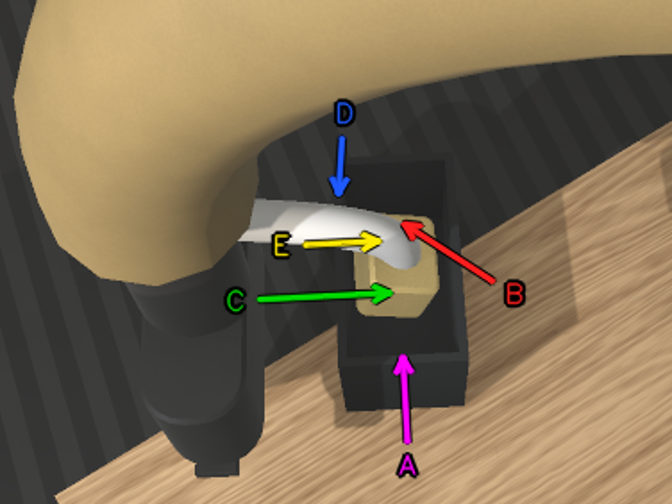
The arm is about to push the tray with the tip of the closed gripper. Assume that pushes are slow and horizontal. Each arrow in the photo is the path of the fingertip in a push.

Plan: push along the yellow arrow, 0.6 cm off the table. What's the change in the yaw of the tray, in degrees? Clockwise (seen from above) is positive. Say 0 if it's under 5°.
24
